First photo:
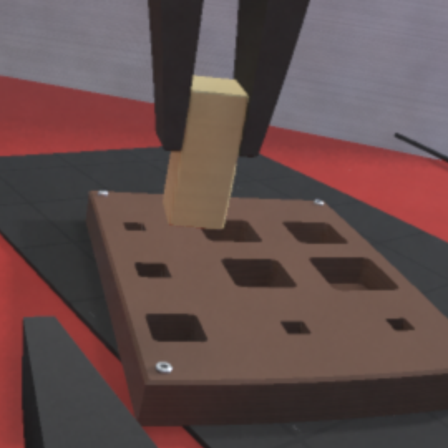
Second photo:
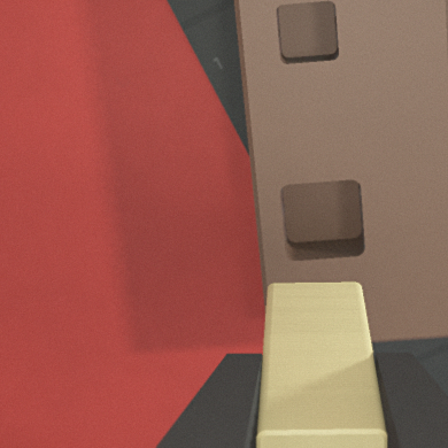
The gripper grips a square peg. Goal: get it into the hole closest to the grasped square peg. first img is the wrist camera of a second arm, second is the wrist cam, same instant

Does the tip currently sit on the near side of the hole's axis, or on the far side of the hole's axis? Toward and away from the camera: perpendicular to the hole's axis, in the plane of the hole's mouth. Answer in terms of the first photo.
near side
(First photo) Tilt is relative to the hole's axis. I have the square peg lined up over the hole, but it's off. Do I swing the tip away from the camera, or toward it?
Toward the camera.
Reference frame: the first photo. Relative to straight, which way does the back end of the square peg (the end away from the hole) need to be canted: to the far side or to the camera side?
Far side
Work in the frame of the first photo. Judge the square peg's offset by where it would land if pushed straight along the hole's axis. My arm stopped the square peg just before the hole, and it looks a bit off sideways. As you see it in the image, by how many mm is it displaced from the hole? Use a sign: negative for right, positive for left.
+0.9 mm
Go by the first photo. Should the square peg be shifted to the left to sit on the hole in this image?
No
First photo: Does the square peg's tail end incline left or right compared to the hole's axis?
right
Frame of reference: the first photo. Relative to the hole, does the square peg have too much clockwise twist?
Yes.
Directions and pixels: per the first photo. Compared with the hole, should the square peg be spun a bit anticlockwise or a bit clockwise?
anticlockwise
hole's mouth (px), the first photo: [175, 327]
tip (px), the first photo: [192, 215]
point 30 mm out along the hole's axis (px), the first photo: [192, 232]
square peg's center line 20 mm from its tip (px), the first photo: [204, 145]
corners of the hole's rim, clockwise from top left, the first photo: [143, 313], [196, 314], [209, 342], [153, 341]
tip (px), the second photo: [314, 323]
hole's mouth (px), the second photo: [322, 220]
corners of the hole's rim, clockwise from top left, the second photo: [279, 185], [360, 178], [365, 255], [286, 261]
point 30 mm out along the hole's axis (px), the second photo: [326, 277]
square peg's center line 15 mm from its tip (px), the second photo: [317, 378]
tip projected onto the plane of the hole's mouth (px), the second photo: [313, 243]
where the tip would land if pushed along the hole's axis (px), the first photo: [171, 335]
